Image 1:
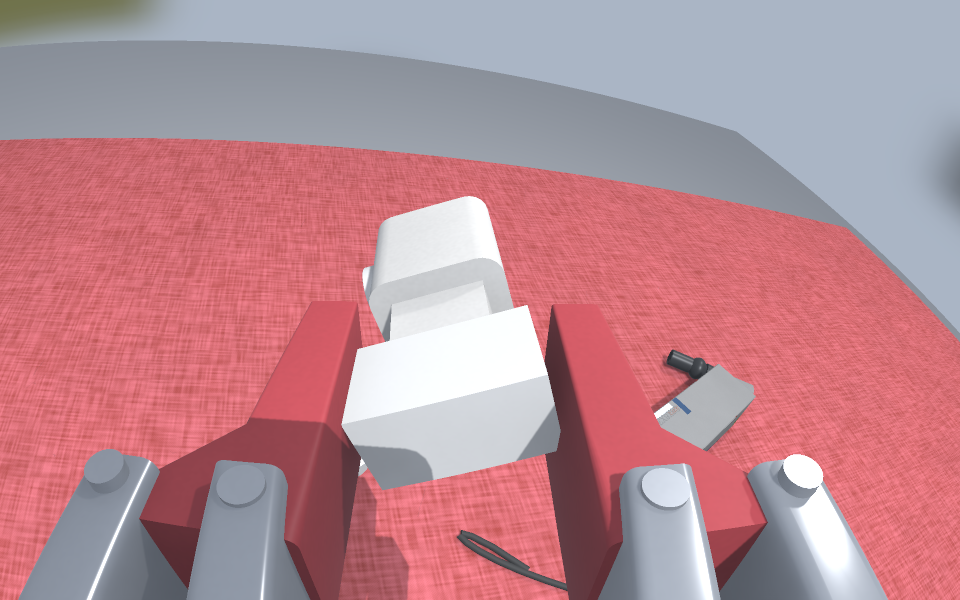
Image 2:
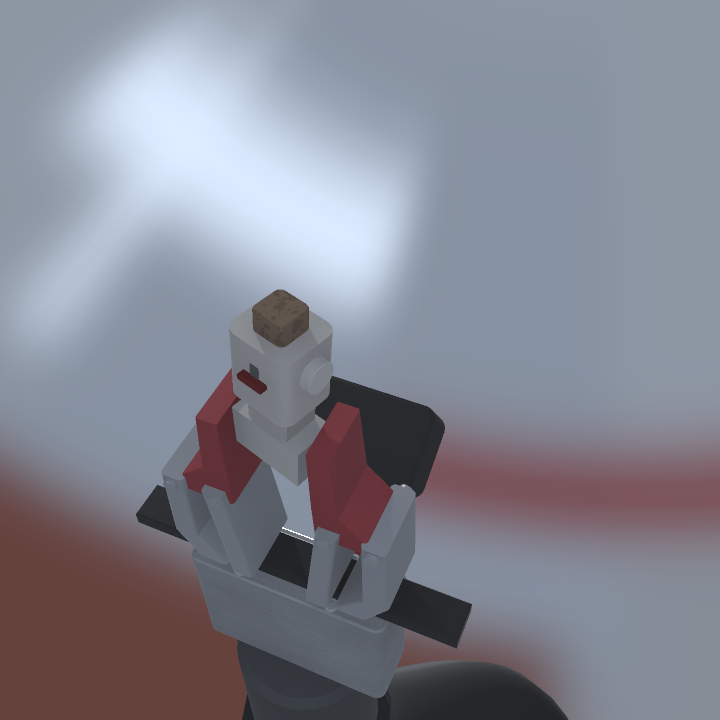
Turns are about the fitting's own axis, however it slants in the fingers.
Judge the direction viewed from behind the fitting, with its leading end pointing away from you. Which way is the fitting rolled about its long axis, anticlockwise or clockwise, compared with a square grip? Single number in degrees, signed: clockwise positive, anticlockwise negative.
-16
